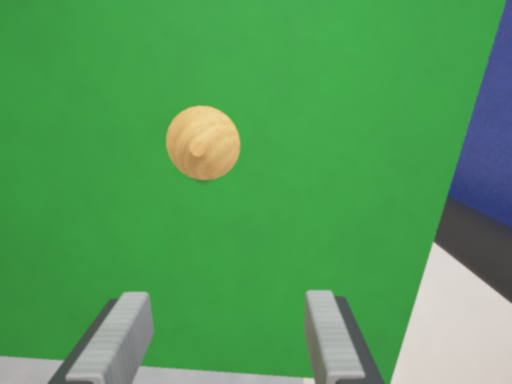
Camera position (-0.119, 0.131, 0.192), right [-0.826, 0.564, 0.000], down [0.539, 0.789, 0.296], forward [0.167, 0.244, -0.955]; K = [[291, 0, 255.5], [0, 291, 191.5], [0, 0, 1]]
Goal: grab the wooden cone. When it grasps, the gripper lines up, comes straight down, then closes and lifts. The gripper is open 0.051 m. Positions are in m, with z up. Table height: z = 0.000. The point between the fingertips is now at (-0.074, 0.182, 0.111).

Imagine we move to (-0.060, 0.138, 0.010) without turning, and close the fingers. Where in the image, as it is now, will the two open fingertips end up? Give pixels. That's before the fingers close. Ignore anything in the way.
(145, 167) and (225, 166)

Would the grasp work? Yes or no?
No
